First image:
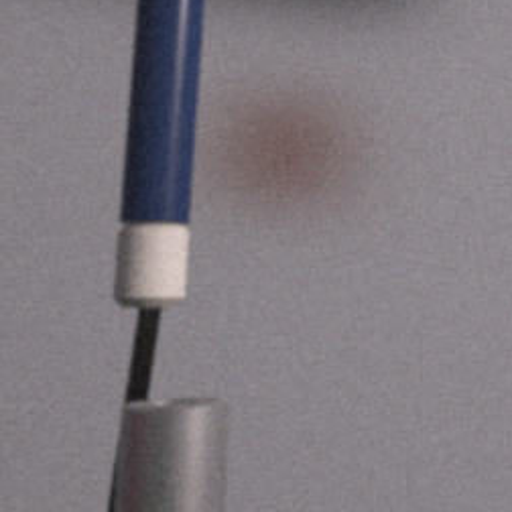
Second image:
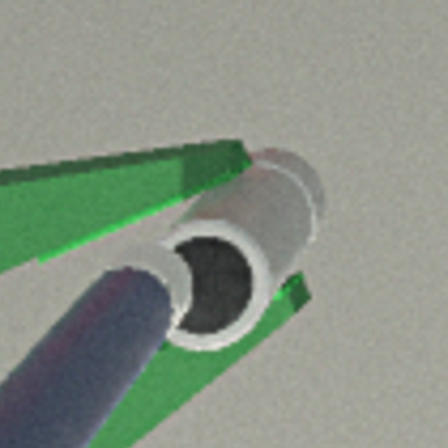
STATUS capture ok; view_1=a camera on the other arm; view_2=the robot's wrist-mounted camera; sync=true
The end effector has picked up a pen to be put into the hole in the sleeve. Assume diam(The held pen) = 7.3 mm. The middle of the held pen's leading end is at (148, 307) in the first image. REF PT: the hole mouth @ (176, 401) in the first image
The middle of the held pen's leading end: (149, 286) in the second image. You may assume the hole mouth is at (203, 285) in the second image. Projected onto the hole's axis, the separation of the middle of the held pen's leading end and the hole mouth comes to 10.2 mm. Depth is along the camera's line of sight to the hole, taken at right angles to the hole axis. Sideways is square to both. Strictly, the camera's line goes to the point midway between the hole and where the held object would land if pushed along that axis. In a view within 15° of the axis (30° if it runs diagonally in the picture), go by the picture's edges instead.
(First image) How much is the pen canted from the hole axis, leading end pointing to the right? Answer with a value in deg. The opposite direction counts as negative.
-1
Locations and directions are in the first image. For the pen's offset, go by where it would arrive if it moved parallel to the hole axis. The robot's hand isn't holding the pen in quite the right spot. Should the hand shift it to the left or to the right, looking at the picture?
It should shift it to the right.
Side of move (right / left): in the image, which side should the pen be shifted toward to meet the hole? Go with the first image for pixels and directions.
Right
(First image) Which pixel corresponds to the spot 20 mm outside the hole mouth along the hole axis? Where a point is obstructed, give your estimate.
(186, 217)
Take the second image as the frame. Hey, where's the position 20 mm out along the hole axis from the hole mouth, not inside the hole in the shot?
(155, 344)
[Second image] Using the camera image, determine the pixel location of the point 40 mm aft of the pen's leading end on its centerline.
(30, 431)
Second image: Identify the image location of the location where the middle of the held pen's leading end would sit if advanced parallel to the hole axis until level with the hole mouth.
(173, 258)
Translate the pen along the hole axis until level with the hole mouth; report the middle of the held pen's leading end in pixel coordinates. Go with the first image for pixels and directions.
(142, 403)
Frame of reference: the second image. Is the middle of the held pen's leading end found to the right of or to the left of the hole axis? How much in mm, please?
left, 3 mm
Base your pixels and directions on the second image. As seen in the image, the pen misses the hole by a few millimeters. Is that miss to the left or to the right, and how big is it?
To the left, 3 mm
